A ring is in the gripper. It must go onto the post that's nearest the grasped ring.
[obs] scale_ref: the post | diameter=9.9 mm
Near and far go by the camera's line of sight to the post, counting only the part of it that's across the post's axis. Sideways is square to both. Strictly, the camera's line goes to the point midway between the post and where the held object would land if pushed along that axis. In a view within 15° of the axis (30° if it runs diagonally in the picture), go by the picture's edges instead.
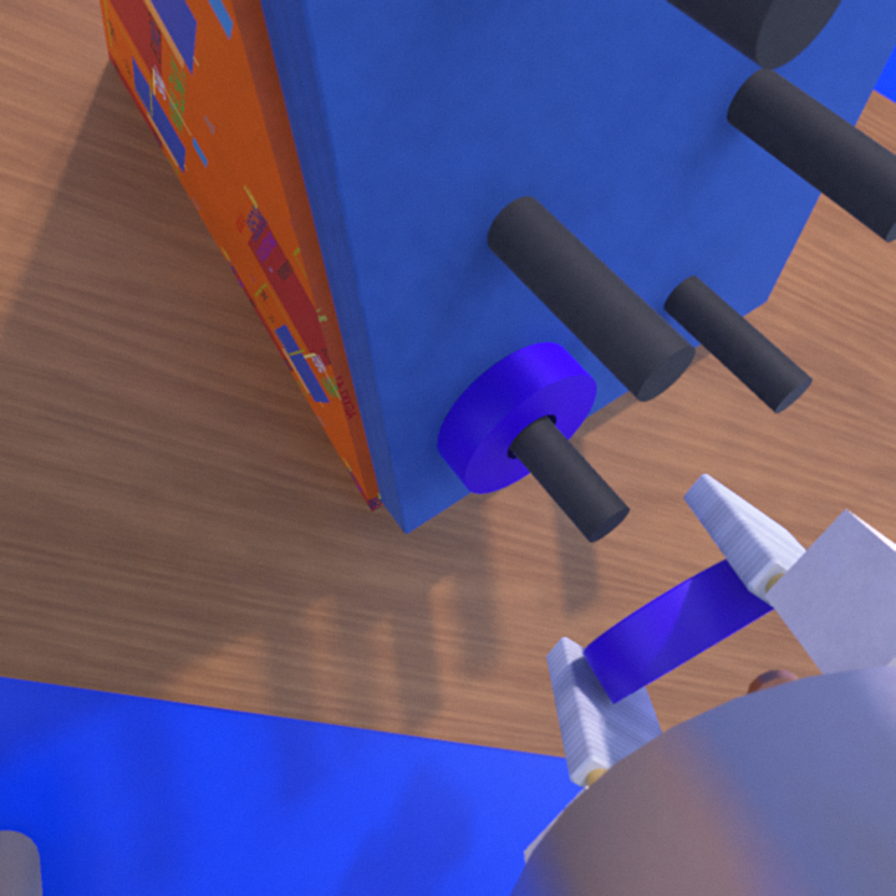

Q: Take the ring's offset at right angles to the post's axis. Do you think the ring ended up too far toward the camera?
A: Yes
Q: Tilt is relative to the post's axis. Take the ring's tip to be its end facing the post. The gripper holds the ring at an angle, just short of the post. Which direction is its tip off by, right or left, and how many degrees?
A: Right, 8.0 degrees
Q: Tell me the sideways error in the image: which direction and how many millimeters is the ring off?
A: Left, 1.4 mm
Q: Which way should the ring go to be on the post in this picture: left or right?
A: right
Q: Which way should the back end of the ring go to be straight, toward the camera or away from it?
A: Toward the camera, by 1.9°.
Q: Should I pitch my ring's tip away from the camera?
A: Yes.
